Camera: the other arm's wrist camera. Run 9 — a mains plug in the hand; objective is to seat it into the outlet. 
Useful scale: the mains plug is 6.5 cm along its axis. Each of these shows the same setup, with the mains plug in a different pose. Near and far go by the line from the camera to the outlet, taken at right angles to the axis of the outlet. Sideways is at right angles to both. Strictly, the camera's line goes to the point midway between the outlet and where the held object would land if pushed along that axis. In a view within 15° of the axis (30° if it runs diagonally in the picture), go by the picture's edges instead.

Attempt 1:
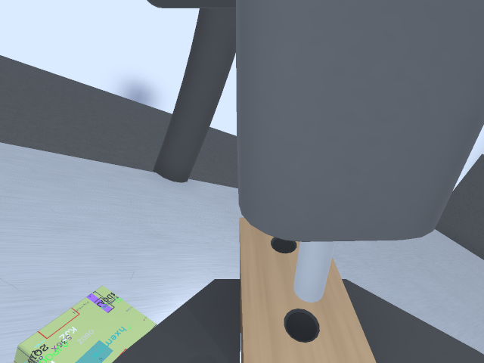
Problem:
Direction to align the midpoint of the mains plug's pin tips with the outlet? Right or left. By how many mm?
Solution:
0 mm
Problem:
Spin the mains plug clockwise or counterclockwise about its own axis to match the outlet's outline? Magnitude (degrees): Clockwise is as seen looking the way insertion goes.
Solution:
0°
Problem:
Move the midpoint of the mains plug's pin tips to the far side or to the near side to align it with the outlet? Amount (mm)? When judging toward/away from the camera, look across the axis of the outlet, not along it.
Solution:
0 mm
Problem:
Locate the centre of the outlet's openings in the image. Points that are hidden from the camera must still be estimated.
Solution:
(291, 278)
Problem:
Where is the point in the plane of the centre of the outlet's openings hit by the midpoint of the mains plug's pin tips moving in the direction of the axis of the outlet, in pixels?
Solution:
(291, 278)

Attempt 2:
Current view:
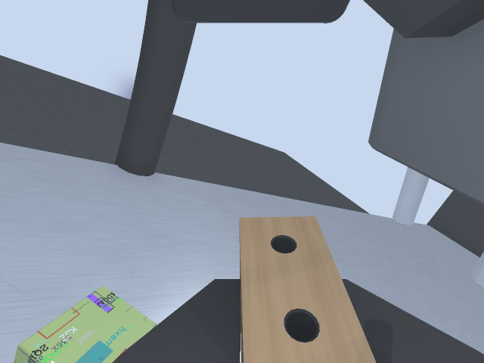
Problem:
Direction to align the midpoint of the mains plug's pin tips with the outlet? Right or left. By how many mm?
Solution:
Left, 23 mm
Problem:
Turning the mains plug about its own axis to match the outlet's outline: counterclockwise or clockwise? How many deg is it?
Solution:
Clockwise, 14°
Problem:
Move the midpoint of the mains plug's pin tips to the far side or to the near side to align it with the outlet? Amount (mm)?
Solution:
Near side, 20 mm
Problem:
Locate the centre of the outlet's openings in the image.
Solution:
(291, 278)
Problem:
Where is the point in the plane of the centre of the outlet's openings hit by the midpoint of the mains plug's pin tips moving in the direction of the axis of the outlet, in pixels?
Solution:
(431, 261)

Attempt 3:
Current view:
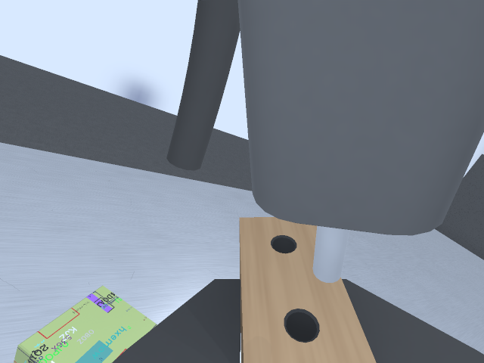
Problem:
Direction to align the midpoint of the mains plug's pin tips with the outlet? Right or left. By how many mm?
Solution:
Left, 5 mm
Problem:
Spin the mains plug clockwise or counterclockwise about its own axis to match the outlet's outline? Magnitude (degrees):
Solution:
Counterclockwise, 17°
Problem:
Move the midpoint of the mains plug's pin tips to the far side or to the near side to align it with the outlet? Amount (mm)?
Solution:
Near side, 5 mm
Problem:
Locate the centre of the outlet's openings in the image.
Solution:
(291, 278)
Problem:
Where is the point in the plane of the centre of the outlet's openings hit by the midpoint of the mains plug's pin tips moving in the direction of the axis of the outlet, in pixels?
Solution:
(320, 266)

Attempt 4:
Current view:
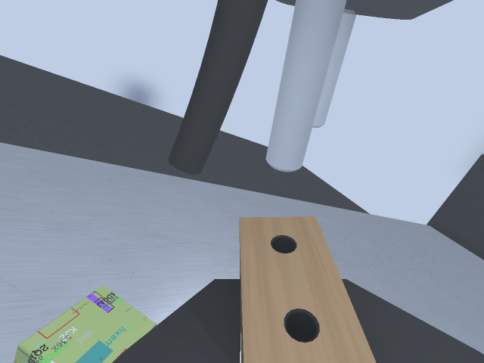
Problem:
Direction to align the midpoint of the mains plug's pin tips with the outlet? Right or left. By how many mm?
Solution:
Right, 1 mm
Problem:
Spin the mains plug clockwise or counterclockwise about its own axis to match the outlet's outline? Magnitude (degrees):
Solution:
Counterclockwise, 24°
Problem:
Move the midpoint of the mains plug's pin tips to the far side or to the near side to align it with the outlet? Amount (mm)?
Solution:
Near side, 1 mm
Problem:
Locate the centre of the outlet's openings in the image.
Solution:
(291, 278)
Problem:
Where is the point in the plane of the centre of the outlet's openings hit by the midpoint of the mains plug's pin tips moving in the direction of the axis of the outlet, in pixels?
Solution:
(284, 271)

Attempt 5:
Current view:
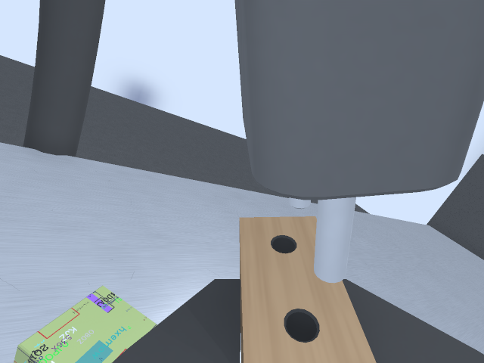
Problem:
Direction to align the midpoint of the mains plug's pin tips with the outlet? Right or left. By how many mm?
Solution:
Left, 2 mm
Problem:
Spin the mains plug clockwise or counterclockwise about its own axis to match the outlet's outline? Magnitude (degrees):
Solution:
Clockwise, 1°
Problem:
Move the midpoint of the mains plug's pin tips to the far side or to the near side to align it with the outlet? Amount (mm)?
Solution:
Near side, 1 mm
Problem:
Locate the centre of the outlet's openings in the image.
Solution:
(291, 278)
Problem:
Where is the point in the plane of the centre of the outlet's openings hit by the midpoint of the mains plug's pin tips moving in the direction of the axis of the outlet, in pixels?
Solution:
(304, 277)

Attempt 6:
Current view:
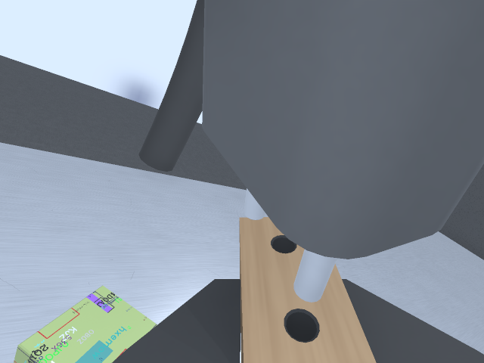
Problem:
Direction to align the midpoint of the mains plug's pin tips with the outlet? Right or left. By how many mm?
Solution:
Right, 3 mm
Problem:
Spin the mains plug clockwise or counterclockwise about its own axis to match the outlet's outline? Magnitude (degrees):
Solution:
Clockwise, 22°
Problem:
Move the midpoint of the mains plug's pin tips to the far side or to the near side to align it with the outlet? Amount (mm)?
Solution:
Far side, 1 mm
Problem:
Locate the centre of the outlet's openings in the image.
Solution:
(291, 278)
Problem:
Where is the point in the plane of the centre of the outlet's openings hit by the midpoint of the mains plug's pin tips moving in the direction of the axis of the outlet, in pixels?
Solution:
(273, 279)

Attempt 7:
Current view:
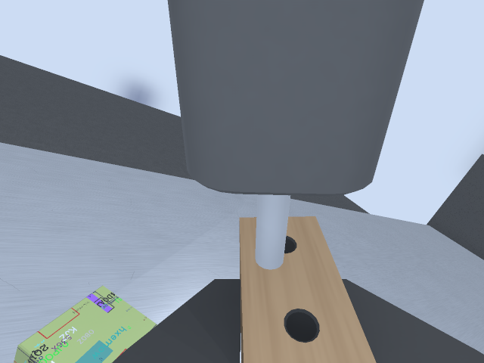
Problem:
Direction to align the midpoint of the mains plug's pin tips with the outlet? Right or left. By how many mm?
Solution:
Right, 6 mm
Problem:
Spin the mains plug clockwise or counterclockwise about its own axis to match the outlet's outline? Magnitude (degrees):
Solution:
Counterclockwise, 4°
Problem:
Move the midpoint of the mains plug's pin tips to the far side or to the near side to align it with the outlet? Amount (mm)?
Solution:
Near side, 2 mm
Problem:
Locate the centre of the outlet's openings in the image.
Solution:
(291, 278)
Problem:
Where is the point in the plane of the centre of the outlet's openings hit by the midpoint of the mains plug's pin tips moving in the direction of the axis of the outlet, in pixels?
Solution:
(264, 264)

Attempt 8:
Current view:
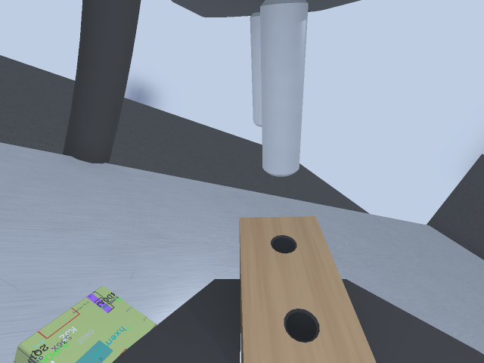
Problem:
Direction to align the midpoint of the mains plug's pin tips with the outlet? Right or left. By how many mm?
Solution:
Right, 6 mm
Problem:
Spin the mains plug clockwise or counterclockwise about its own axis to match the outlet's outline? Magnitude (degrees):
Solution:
0°
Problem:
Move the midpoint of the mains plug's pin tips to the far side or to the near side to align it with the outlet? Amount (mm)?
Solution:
Near side, 1 mm
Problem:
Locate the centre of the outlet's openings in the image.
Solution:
(291, 278)
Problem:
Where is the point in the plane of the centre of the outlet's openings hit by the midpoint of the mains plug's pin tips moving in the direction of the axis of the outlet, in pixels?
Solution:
(263, 269)
